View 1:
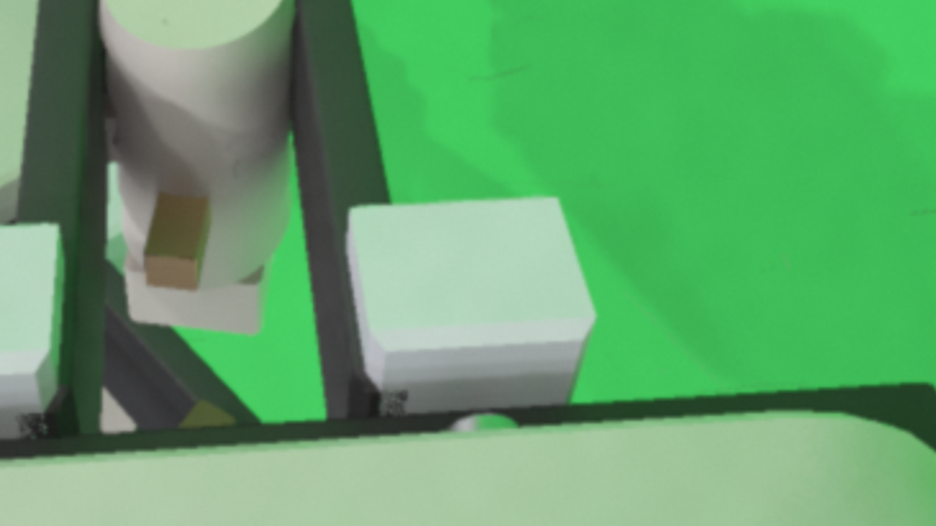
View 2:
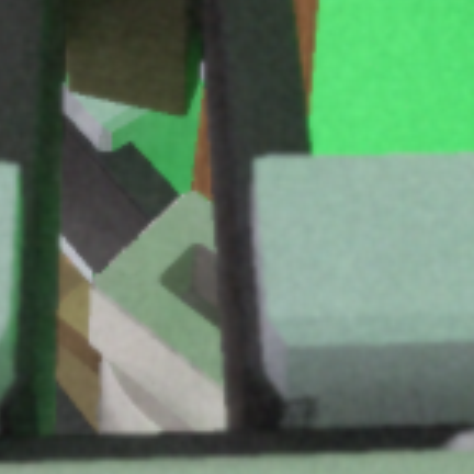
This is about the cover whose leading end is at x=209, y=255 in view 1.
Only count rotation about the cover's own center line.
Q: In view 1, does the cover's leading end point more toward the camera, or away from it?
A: Away
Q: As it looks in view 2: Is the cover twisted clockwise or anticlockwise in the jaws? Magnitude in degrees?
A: 12° anticlockwise
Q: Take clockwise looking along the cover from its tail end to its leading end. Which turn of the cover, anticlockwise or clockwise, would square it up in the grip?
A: Anticlockwise
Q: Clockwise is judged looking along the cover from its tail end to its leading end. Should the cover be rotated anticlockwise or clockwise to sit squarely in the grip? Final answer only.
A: Anticlockwise
